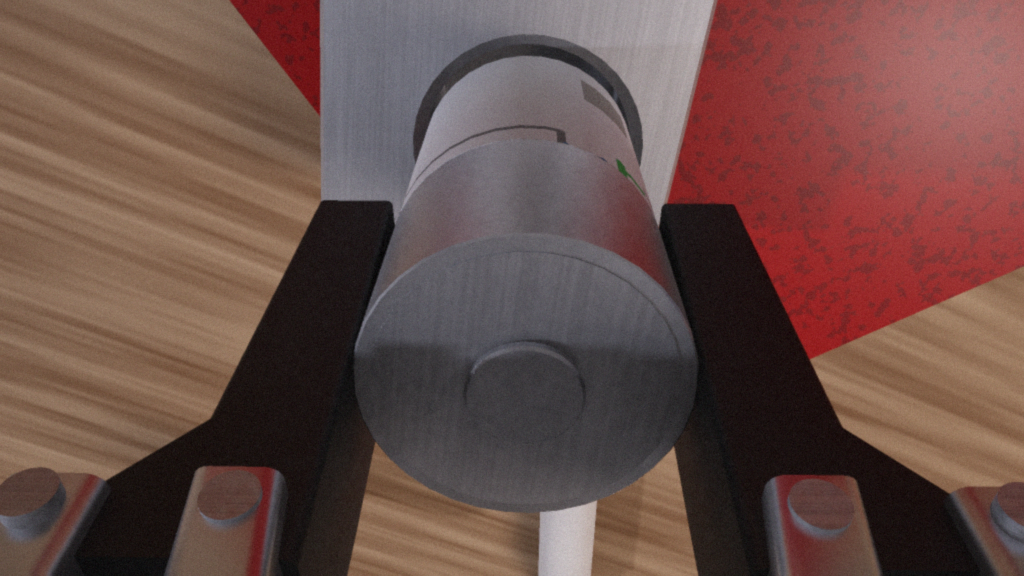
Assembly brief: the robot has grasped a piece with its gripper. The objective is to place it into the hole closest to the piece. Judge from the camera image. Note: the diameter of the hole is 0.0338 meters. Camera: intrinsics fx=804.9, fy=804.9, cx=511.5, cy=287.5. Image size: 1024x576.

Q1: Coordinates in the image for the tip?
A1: (527, 158)
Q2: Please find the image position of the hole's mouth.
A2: (527, 150)
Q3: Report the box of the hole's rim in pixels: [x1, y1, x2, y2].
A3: [425, 47, 630, 240]
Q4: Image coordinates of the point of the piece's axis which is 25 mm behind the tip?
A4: (526, 226)
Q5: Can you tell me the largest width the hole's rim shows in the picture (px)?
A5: 205
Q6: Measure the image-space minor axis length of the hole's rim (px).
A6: 192
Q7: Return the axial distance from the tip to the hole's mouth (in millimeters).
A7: 3.4
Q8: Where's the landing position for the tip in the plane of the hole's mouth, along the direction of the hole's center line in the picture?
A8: (527, 150)
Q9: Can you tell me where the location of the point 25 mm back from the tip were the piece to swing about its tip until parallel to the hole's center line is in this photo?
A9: (526, 232)
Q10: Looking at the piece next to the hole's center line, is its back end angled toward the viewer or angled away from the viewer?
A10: Toward
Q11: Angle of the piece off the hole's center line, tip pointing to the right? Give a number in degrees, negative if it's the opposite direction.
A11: 0
